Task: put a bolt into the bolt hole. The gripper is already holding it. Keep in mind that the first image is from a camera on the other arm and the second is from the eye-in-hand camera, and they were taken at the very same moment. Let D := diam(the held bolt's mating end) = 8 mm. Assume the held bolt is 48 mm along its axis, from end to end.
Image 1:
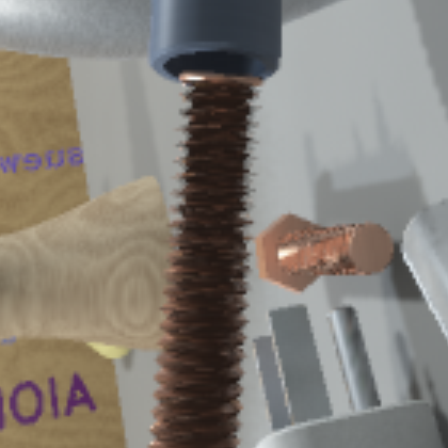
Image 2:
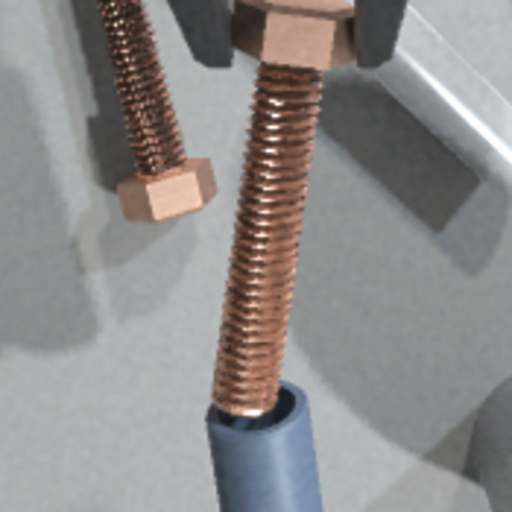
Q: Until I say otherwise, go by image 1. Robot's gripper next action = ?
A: Tilt the bolt's tail end 2.2 degrees right and 15.5 degrees toward the camera, pivoting on its tip. Move the bolt 1 mm left and 1 mm away from the camera. Then slide it straight in.
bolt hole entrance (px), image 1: x=214, y=68
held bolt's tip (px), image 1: x=222, y=75
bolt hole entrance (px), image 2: x=256, y=406
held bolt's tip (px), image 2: x=243, y=400
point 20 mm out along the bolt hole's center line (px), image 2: x=233, y=253
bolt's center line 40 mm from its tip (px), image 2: x=290, y=69
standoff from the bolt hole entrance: 1 mm
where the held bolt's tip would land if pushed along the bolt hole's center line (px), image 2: x=244, y=408
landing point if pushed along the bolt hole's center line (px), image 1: x=222, y=63
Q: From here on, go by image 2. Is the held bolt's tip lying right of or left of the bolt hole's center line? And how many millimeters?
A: left, 1 mm
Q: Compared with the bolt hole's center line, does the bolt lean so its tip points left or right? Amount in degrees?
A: left, 15.2 degrees
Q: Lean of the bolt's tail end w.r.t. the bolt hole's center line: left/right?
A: right
